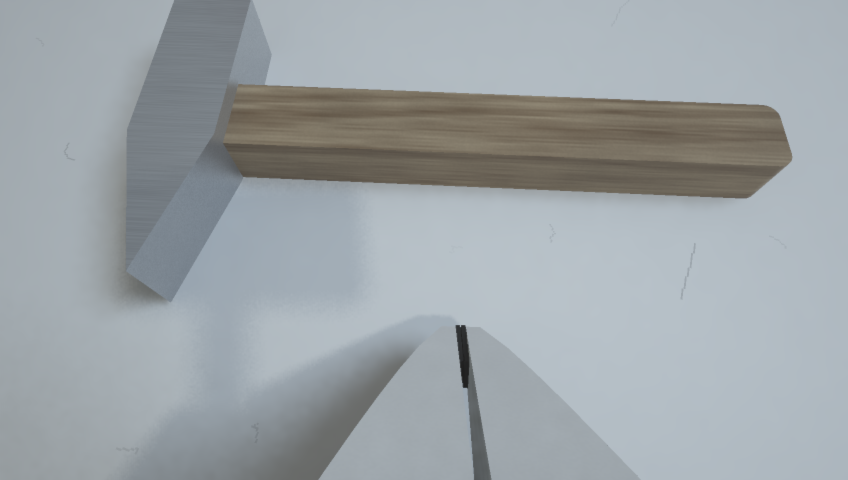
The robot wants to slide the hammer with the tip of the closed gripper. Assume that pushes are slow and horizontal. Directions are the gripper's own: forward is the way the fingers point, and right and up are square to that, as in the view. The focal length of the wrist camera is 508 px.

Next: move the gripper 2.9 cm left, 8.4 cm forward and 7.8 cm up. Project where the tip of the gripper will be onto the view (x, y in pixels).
(383, 42)

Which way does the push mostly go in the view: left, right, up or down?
up

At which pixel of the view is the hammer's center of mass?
(231, 118)

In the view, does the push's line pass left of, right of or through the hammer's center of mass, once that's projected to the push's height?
Right of it

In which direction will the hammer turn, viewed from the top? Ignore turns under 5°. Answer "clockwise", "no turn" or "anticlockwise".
anticlockwise
